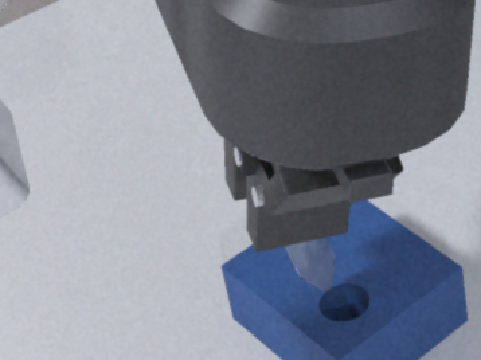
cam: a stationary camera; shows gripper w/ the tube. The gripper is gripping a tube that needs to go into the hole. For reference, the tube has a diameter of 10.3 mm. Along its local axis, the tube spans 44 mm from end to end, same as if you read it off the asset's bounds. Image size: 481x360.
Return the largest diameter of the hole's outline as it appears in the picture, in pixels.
51
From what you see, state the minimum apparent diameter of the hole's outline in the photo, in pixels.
37
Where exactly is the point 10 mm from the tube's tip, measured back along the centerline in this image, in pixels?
(315, 263)
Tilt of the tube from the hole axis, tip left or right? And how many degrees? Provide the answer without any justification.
10.4° right
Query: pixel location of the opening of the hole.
(344, 302)
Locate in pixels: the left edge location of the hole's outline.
(319, 307)
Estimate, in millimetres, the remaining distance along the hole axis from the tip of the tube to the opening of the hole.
3.9 mm
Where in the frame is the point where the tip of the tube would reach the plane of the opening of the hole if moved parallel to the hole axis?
(328, 297)
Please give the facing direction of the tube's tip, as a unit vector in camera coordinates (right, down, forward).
[0.23, 0.75, 0.62]
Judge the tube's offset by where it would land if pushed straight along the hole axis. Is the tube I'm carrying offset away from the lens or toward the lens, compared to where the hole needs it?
It's offset away from the lens.
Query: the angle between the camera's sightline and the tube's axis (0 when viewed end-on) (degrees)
43.3
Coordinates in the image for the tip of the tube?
(326, 287)
